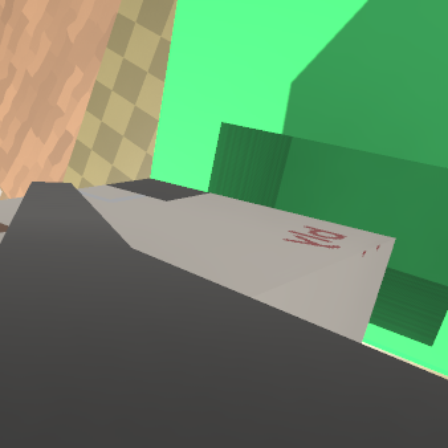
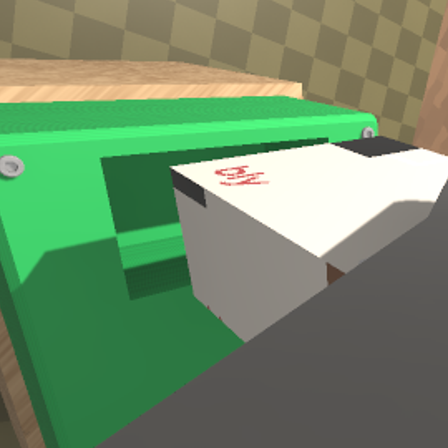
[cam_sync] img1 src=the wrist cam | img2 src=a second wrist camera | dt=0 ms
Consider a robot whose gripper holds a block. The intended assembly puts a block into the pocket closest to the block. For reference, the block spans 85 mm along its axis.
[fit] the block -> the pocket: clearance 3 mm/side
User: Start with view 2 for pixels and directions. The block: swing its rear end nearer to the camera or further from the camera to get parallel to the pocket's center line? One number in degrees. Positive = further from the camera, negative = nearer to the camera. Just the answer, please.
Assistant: -1.4
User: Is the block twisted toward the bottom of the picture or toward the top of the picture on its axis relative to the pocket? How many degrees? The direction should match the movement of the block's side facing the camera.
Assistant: 2.4 degrees down
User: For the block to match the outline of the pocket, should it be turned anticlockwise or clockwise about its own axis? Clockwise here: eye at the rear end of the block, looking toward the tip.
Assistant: Clockwise
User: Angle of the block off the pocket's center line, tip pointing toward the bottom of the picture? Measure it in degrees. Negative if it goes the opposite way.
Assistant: -2.1
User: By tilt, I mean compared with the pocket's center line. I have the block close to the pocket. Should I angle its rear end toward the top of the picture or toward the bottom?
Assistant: Top
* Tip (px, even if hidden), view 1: (242, 271)
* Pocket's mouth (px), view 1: (318, 225)
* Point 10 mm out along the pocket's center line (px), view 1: (295, 234)
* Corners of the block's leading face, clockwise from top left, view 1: (154, 181), (391, 240), (347, 378), (137, 293)
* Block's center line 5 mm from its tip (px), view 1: (228, 276)
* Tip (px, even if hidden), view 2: (293, 208)
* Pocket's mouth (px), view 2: (237, 211)
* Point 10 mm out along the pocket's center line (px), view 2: (256, 221)
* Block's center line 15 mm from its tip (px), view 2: (331, 228)
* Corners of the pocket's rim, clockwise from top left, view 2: (99, 157), (328, 137), (332, 249), (130, 300)
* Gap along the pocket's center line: 23.1 mm
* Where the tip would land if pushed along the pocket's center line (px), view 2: (246, 186)
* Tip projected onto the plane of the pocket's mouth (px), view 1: (297, 248)
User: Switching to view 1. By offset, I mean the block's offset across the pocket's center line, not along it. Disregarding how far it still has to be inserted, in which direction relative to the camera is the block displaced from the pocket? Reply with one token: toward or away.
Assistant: away
